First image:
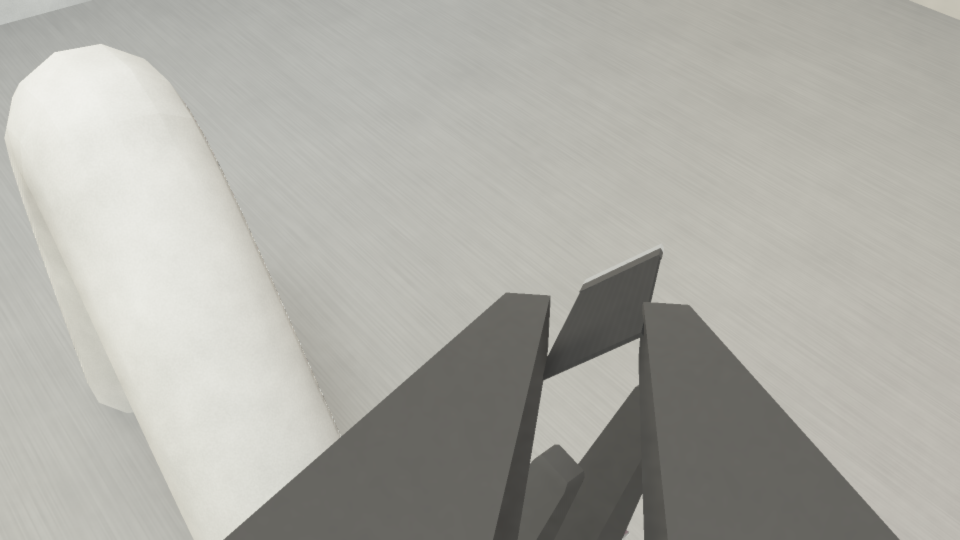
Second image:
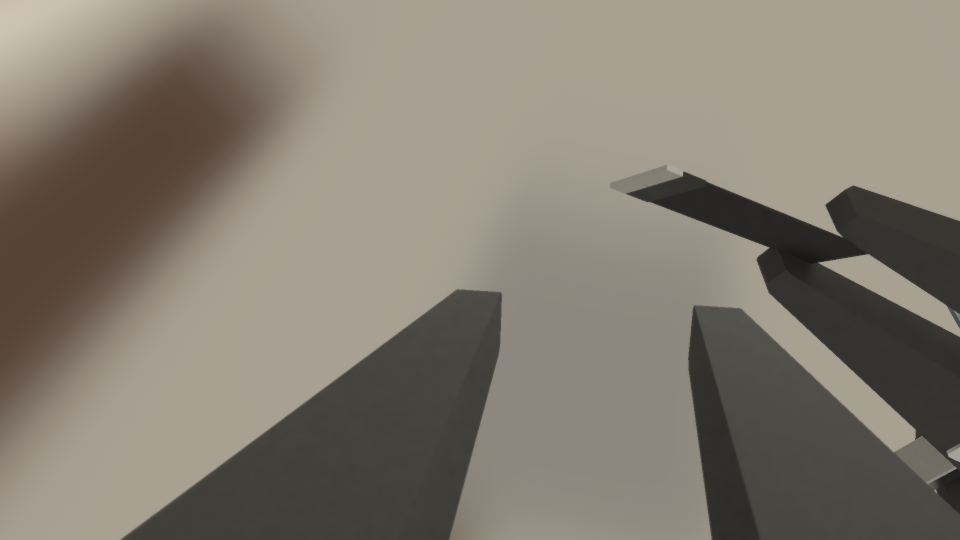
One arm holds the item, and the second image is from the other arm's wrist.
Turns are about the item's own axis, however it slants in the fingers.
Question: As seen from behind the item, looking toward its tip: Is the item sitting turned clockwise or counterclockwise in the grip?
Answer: counterclockwise
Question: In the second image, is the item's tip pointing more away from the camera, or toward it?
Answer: toward
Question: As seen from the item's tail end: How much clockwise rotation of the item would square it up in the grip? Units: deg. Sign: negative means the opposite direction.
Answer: 31
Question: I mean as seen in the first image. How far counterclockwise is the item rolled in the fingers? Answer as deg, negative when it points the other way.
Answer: 31
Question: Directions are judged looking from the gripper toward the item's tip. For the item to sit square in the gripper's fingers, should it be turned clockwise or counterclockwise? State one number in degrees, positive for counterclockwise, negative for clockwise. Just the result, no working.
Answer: -31
